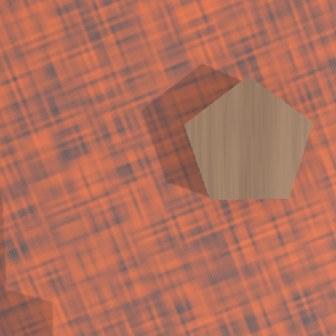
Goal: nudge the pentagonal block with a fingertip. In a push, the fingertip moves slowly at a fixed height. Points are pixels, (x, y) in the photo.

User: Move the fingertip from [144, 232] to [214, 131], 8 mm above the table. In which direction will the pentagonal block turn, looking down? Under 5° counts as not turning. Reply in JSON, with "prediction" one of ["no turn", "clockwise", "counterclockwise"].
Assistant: {"prediction": "clockwise"}
